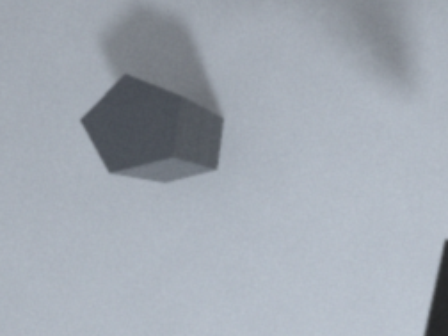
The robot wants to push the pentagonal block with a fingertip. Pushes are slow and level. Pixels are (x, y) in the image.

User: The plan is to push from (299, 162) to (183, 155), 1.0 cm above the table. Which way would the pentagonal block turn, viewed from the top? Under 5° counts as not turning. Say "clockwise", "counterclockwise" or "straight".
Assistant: clockwise
